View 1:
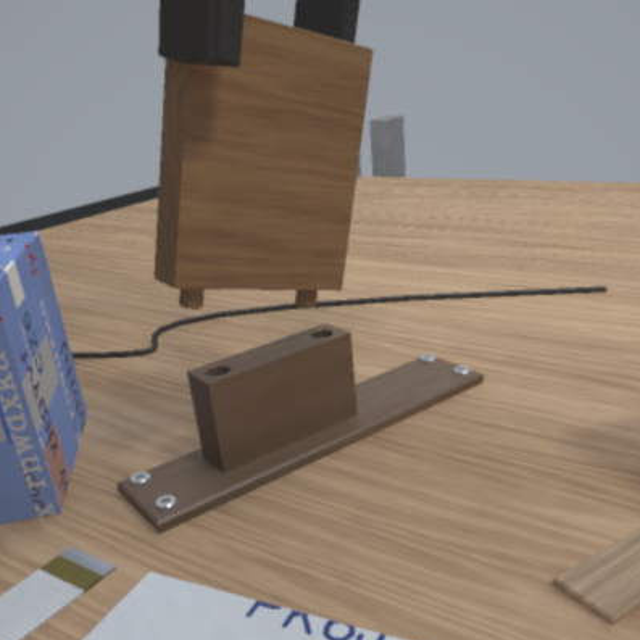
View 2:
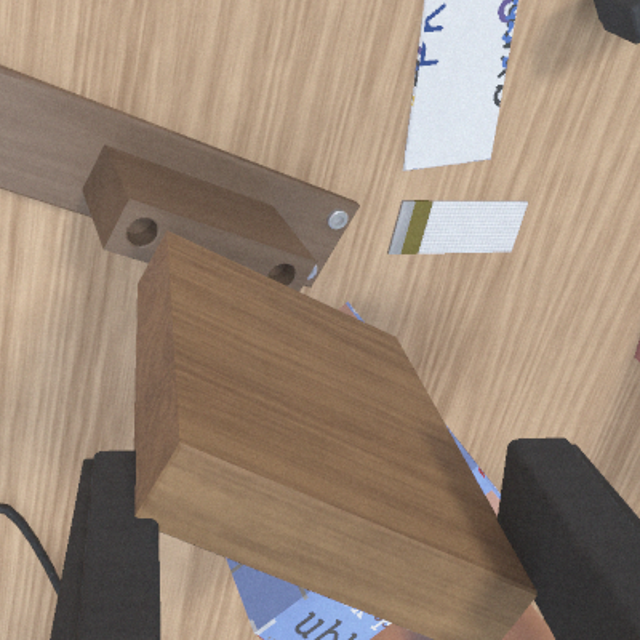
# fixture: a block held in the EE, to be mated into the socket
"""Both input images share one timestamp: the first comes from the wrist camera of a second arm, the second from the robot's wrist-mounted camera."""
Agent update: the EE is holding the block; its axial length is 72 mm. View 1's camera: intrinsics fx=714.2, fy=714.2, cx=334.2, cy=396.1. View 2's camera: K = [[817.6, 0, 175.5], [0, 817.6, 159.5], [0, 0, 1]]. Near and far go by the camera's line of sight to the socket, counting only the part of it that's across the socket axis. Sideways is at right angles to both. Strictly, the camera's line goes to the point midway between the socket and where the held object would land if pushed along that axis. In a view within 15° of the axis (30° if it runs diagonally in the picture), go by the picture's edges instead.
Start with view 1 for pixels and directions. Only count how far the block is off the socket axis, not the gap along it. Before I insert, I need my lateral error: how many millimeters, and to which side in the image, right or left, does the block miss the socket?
4.2 mm, left

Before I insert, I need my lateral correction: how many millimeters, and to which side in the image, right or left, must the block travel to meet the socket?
4.2 mm, right

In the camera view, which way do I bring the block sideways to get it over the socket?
To the right

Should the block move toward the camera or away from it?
away

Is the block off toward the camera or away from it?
toward

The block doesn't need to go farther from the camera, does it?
Yes, it does.

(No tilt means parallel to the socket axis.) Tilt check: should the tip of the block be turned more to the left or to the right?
right

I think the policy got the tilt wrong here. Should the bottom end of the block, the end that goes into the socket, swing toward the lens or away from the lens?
away

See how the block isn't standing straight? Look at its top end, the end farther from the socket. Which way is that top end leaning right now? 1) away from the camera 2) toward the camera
1

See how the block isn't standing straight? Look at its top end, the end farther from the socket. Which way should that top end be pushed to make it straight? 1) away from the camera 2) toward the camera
2
